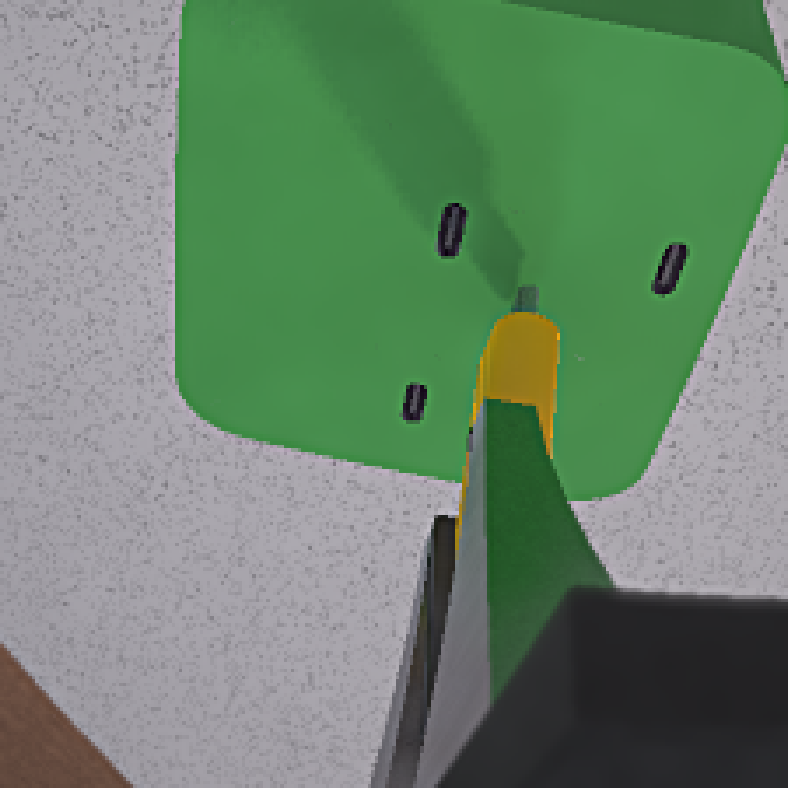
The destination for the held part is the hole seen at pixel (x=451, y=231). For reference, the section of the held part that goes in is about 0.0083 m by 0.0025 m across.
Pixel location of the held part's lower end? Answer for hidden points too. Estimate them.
(522, 304)

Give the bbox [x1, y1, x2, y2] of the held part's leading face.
[507, 283, 539, 325]

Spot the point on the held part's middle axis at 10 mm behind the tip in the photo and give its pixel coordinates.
(516, 368)

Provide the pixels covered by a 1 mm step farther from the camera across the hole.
6.4

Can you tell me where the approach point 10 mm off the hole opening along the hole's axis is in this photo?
(441, 287)

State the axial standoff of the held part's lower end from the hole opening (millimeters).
1.8

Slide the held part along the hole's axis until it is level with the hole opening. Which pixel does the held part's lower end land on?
(523, 294)

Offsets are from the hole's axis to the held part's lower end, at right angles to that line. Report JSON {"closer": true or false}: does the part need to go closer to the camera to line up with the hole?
{"closer": true}

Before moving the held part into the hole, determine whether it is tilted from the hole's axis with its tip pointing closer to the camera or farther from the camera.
closer

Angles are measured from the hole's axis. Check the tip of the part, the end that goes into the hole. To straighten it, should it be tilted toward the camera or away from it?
Away from it

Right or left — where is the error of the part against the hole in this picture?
Right

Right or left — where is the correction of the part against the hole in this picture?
Left

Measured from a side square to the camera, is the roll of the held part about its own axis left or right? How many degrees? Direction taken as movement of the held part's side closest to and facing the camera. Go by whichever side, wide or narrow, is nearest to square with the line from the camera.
11.2 degrees right
